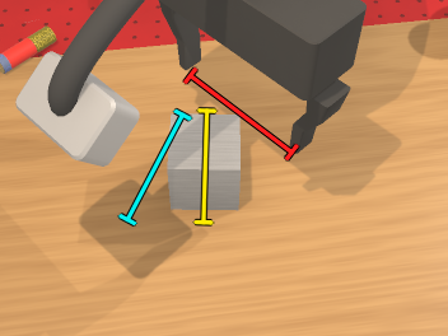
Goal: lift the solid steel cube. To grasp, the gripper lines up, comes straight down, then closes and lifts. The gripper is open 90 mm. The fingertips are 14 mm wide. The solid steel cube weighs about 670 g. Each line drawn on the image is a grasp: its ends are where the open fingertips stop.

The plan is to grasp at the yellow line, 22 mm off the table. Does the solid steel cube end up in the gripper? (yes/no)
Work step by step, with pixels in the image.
Open fingertips: [203, 222] and [206, 110]
Way in: clear.
The fingers overlap it by 22 mm from their tips.
Width at the pads: 44 mm
Once gripped, the pads press on it head-on.
Weight: about 670 g
Center of mass: [205, 162], 1 mm horizontally from the middle of where it's gripped
The pads can hold that.
Answer: yes
